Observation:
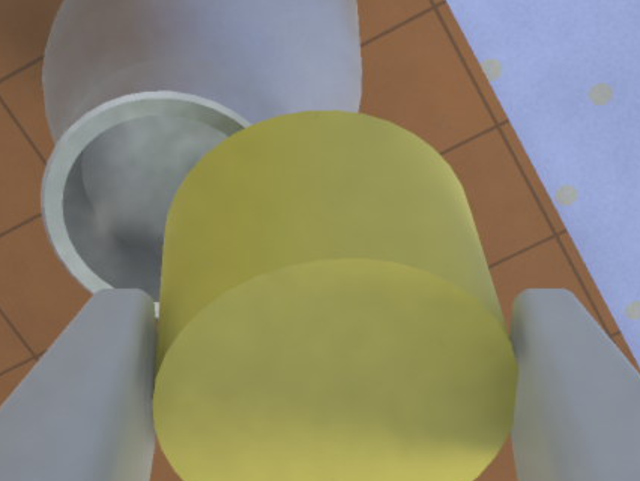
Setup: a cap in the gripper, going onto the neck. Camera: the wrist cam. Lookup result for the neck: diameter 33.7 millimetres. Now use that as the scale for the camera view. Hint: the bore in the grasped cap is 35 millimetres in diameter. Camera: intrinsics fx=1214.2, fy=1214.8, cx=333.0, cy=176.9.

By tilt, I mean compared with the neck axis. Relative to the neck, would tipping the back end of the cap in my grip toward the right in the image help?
No
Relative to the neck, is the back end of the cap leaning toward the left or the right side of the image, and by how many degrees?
Toward the right side, 6 degrees
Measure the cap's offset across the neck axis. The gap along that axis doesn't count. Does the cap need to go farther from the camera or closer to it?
Farther from the camera, by 5 mm.
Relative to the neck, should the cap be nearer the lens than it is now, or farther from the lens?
Farther
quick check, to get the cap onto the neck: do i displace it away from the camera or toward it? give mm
away from the camera, 5 mm
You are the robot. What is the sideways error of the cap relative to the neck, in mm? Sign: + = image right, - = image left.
+20 mm
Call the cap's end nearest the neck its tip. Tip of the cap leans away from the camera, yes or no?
No
